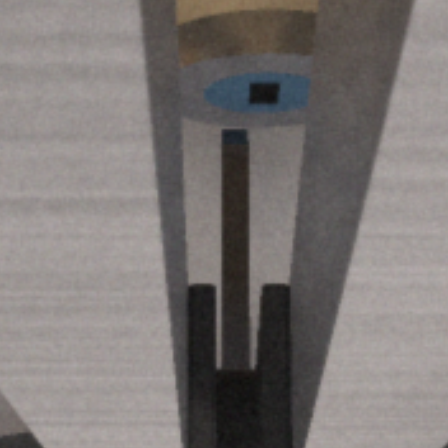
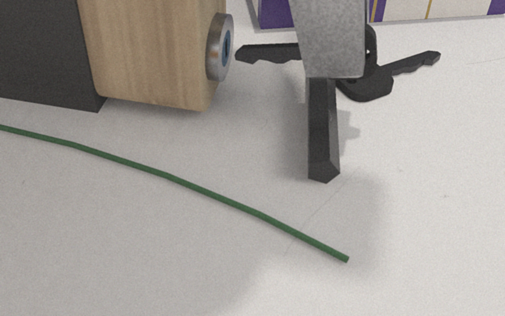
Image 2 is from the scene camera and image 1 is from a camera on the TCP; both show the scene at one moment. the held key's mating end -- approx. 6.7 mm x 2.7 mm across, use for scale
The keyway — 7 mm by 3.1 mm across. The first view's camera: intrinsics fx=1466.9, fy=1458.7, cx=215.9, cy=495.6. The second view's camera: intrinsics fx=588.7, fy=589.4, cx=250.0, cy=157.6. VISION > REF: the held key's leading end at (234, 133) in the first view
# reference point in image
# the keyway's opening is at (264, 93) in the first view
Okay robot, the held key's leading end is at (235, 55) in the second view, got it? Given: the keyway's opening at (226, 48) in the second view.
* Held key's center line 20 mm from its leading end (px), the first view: (235, 312)
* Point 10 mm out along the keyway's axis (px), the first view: (265, 188)
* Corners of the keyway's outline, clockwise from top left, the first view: (249, 82), (280, 81), (277, 104), (248, 104)
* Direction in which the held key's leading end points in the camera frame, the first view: [0.00, -0.97, 0.26]
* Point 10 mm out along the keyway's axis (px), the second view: (254, 52)
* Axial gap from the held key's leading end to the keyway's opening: 4.1 mm
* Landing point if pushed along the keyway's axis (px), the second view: (224, 53)
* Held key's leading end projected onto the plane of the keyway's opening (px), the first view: (234, 94)

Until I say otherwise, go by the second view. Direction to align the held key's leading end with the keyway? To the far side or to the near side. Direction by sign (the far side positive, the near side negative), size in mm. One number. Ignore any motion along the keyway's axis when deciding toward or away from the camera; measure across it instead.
2.4

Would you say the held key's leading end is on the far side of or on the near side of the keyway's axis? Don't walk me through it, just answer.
Near side

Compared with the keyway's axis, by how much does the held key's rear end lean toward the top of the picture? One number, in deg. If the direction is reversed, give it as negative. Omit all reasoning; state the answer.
9

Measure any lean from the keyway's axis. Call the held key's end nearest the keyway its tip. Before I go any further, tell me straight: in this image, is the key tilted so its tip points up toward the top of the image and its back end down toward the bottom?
No

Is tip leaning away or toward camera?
away

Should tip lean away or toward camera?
toward

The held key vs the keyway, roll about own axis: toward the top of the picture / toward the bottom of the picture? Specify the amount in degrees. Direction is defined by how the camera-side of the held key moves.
0°
